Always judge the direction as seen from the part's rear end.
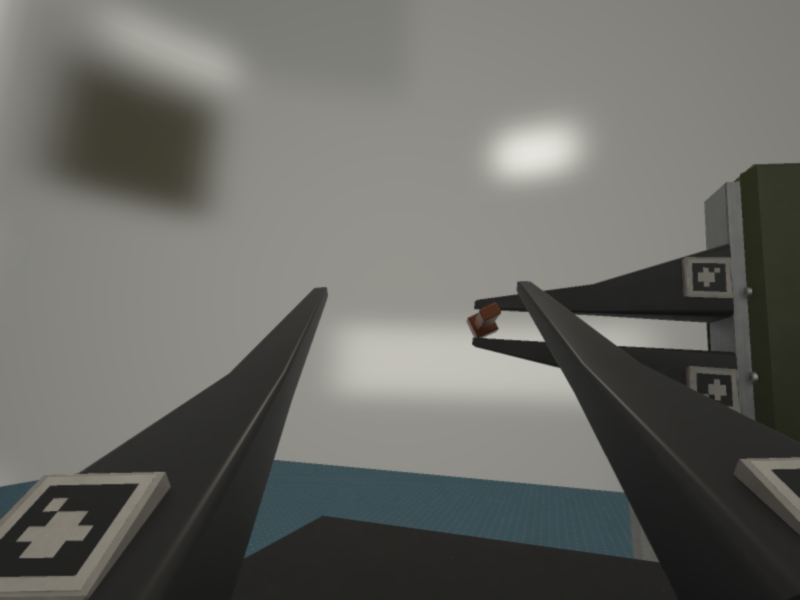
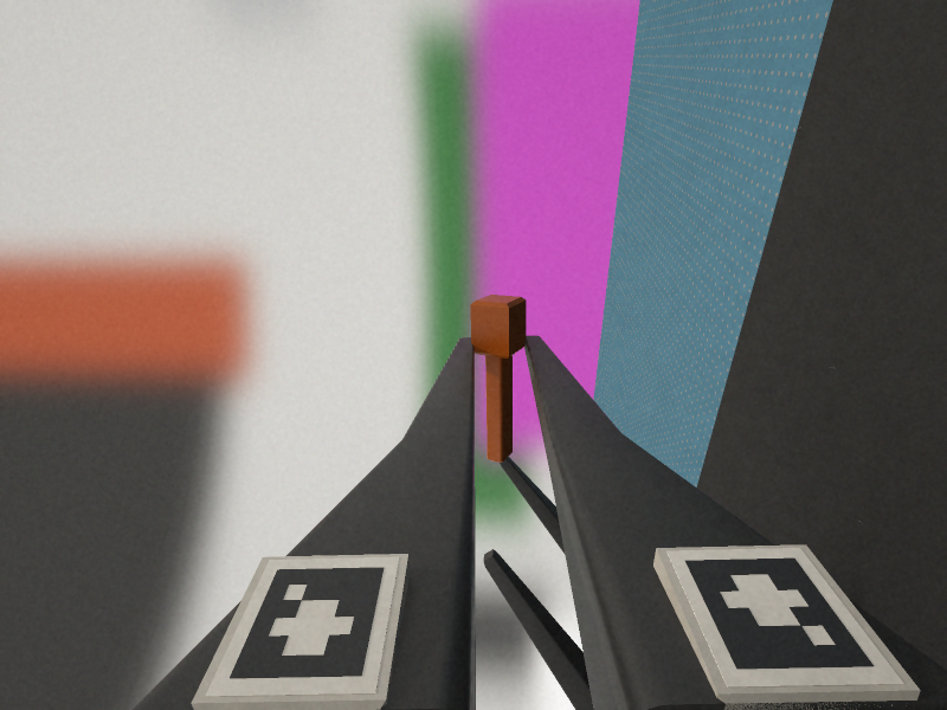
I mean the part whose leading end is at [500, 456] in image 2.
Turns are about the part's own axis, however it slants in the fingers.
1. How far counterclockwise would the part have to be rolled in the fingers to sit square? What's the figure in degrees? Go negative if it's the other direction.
28.6
